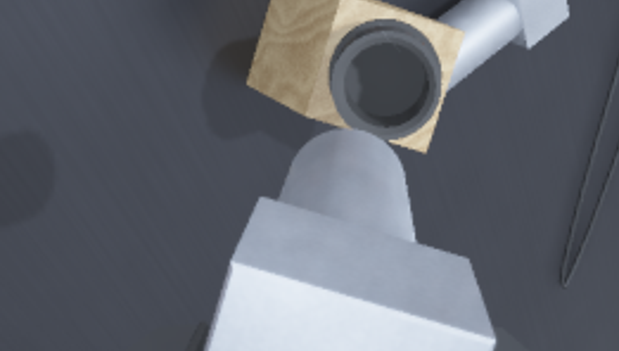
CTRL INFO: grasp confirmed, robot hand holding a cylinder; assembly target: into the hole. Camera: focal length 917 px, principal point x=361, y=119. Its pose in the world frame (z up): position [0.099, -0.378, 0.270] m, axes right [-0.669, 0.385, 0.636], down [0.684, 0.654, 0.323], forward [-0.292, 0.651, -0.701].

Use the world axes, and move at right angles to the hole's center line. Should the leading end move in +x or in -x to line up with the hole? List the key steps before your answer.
Move right ≈ 10.5 mm, along [-0.67, 0.38, 0.64]
Move down in the image ≈ -11.4 mm, along [0.62, 0.76, 0.20]
x: 10.5 × -0.67 + -11.4 × 0.62 = -14.1 mm
=> -x

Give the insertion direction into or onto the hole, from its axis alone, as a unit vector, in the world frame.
[-0.41, 0.53, -0.74]

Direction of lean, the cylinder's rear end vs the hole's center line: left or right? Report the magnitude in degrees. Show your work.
Leading end at x=346, y=184
50 mm back along its center line: x=340, y=254
If it were straight, that would be at x=340, y=254
The difference has a component of 0.0 px left
At about 5.84 px/mm, that's 0.0 / 5.84 = 0.0 mm
Its rear end leans asin(0.0 / 50) = 0° that way
=> 0 degrees

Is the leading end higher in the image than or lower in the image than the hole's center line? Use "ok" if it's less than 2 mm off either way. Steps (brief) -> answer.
Leading end at x=346, y=184, hole at x=386, y=86
Gap along the axis ≈ 79.9 mm
Pushed straight in, it lands at x=352, y=122
Its miss has a component of 36.4 px down in the image
Scale that way ≈ 3.19 px/mm
Offset = 36.4 / 3.19 = 11.4 mm
=> lower

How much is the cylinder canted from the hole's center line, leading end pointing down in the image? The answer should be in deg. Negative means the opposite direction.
0

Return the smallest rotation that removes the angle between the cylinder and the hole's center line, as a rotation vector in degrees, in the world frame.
[0, 0, 0]

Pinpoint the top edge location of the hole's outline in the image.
x=386, y=43

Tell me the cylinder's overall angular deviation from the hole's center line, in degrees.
0 degrees
